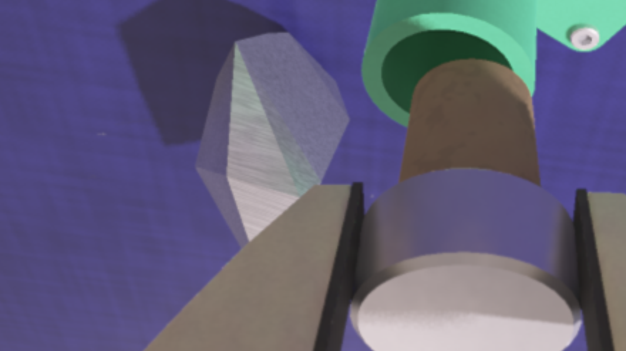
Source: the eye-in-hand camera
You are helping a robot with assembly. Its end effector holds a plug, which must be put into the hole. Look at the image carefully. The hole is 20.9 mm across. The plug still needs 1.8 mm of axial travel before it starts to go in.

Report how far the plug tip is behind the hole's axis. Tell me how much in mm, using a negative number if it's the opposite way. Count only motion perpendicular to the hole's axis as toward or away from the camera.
3

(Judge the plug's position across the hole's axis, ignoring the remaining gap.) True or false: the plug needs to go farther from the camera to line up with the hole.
False

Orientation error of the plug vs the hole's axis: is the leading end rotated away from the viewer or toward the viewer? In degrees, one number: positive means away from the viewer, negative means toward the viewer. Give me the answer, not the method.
2

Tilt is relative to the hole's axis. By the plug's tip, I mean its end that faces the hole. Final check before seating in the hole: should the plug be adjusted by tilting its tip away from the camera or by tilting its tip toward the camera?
It should be adjusted by tilting its tip 2° toward the camera.

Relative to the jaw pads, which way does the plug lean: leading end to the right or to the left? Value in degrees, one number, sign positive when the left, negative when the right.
0

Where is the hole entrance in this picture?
(447, 80)

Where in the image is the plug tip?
(472, 104)

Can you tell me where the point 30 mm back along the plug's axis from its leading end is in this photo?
(467, 264)

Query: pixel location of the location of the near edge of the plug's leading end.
(477, 59)

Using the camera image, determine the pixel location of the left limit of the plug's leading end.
(412, 99)

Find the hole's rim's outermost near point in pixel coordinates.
(452, 29)

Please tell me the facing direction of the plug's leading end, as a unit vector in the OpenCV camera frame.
[0.02, -0.70, 0.71]

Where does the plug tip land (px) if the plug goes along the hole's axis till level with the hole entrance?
(472, 95)

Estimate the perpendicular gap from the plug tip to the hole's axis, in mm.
5 mm

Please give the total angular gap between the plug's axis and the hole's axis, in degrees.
3 degrees
